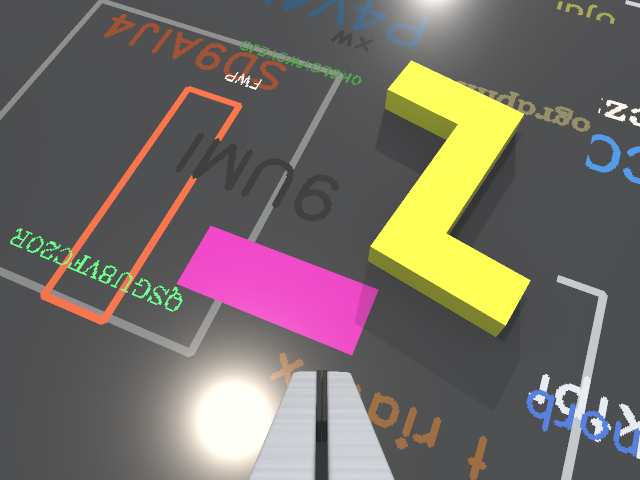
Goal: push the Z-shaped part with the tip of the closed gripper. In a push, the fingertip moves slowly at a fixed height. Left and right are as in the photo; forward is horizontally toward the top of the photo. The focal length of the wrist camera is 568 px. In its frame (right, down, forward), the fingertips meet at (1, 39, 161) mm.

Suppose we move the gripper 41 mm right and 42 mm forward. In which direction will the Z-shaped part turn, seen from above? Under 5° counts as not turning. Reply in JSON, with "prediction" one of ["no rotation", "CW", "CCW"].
{"prediction": "CCW"}

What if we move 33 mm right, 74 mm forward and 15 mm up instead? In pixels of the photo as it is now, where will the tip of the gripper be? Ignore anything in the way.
(424, 136)
